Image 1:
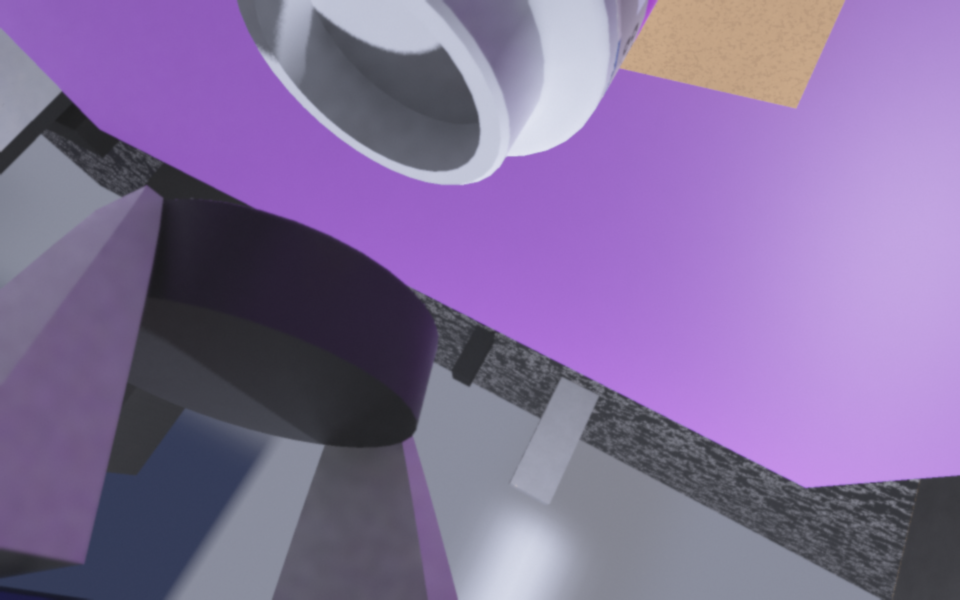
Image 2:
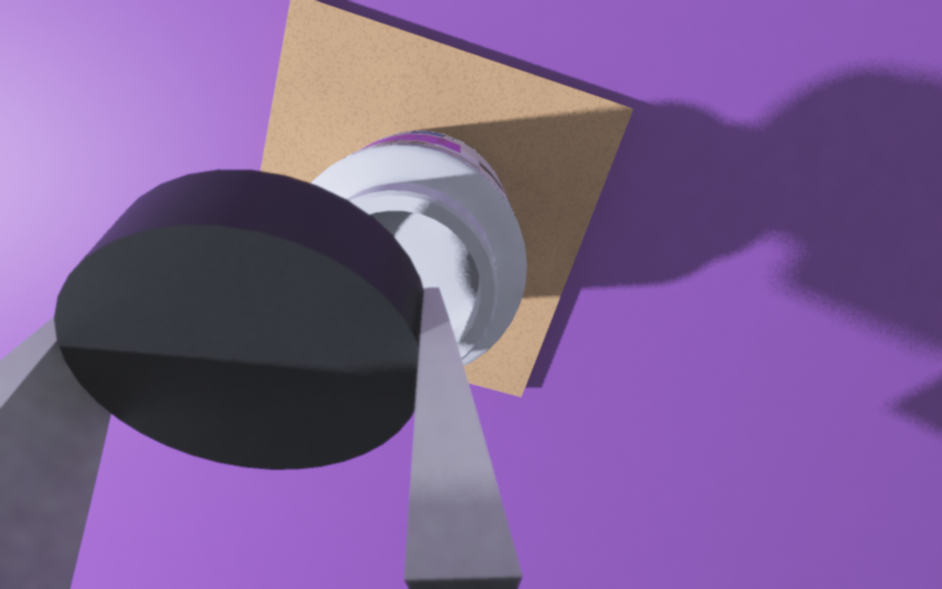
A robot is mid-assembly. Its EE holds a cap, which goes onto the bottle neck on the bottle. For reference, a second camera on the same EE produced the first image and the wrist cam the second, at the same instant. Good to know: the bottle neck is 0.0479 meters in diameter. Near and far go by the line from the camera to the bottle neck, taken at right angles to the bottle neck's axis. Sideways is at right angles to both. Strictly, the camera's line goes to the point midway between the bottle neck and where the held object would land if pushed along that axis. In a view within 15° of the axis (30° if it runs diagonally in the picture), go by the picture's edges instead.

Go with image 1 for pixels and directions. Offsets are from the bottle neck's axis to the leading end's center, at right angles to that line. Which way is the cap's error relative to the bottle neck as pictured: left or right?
Right
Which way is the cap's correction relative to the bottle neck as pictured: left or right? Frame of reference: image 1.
Left
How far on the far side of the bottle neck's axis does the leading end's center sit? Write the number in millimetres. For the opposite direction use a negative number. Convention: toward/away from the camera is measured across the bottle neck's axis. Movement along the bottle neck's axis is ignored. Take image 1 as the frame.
17.0
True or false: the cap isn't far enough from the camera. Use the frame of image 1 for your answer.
False
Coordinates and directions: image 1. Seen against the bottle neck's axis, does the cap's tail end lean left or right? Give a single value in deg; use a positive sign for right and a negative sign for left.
9.8
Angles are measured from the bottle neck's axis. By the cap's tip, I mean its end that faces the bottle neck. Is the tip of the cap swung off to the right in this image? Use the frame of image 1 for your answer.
No.
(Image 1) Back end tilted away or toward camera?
toward
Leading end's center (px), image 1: [284, 306]
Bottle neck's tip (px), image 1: [368, 82]
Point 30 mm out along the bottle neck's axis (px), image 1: [250, 235]
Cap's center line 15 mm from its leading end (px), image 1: [248, 388]
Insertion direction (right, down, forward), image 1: [0.47, -0.82, 0.32]
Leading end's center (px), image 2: [274, 307]
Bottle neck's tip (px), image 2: [398, 292]
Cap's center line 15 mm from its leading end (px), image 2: [249, 372]
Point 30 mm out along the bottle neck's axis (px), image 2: [380, 347]
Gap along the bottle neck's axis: 33.3 mm
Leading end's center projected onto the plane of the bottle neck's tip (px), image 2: [321, 254]
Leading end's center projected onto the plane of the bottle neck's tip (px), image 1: [388, 159]
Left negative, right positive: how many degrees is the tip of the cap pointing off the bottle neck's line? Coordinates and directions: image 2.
-10.7°
